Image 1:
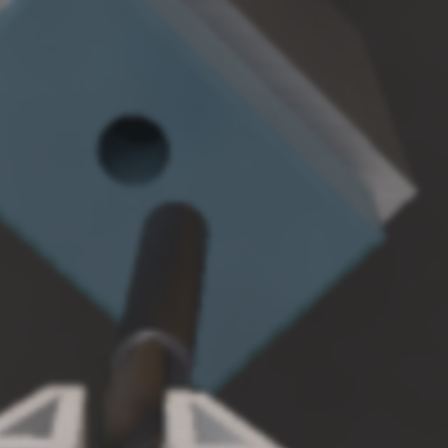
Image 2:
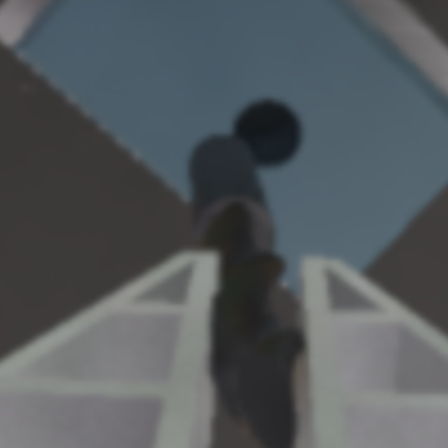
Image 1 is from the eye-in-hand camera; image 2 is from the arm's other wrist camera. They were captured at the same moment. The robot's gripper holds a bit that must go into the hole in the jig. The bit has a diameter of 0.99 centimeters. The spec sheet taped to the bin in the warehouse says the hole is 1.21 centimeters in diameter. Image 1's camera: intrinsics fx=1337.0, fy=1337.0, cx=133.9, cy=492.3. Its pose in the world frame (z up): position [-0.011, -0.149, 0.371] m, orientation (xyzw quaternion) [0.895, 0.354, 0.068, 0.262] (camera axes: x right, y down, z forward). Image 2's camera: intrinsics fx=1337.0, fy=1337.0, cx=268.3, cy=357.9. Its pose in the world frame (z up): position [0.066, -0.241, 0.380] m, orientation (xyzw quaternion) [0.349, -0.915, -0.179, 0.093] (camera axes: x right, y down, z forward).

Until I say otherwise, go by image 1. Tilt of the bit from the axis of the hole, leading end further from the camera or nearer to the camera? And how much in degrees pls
nearer, 3°
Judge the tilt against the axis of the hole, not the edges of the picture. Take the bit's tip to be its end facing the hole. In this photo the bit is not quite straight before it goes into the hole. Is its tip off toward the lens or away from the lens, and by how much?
Toward the lens, 3°
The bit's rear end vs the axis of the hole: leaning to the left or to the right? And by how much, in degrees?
left, 1°
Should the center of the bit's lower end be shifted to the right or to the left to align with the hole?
left
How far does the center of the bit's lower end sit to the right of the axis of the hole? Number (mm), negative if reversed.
8.4
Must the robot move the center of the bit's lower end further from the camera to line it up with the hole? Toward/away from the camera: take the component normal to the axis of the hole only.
no
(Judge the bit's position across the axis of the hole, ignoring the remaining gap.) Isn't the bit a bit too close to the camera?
No
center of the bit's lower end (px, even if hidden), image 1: (175, 230)
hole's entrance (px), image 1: (133, 150)
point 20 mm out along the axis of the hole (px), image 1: (124, 190)
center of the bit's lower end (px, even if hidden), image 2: (221, 165)
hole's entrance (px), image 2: (267, 134)
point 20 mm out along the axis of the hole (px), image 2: (272, 164)
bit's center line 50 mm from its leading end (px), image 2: (239, 256)
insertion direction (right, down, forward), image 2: [-0.04, -0.39, 0.92]
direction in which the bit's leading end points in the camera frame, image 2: [-0.07, -0.34, 0.94]
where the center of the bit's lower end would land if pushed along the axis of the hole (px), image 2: (219, 120)
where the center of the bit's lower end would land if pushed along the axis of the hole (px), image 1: (182, 167)
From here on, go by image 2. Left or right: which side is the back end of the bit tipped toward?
Right
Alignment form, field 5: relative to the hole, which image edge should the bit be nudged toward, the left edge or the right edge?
Right edge
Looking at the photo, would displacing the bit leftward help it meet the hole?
No
